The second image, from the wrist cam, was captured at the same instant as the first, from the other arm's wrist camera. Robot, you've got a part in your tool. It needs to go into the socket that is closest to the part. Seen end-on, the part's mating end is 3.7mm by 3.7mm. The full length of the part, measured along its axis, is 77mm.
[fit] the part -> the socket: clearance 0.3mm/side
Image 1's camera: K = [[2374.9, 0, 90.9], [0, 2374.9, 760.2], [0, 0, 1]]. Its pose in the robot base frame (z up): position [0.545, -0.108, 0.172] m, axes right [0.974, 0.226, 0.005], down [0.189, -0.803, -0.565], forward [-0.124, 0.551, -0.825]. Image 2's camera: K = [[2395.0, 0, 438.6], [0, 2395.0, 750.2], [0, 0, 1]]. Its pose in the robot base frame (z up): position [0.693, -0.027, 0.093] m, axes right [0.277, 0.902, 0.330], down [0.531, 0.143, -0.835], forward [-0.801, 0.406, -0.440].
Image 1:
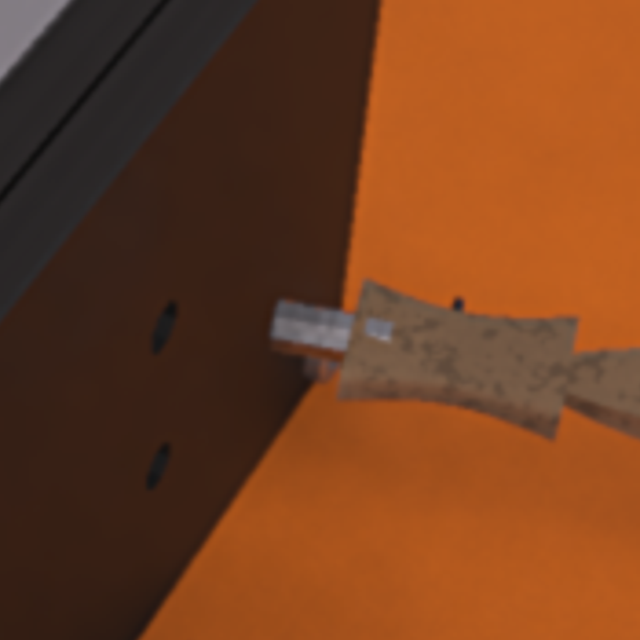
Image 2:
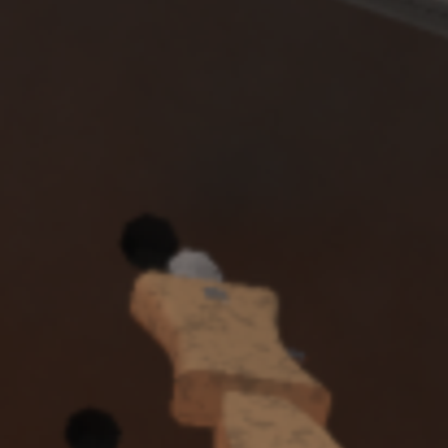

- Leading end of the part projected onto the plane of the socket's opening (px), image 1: [185, 289]
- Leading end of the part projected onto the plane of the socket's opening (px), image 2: [197, 244]
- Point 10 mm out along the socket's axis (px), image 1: [279, 373]
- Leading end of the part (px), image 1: [274, 324]
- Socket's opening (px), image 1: [164, 327]
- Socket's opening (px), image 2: [149, 243]
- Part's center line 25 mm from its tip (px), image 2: [259, 419]
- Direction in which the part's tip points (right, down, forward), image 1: [-0.97, -0.20, 0.13]
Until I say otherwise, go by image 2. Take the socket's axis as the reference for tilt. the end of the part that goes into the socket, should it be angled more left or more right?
right
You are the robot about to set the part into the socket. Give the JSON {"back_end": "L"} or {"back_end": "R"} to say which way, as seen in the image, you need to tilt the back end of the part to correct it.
{"back_end": "L"}
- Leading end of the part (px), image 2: [190, 275]
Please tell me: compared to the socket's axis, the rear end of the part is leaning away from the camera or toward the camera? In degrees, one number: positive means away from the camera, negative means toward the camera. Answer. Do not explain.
1
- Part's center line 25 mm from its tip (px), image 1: [598, 384]
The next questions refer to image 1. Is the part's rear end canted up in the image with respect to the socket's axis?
Yes
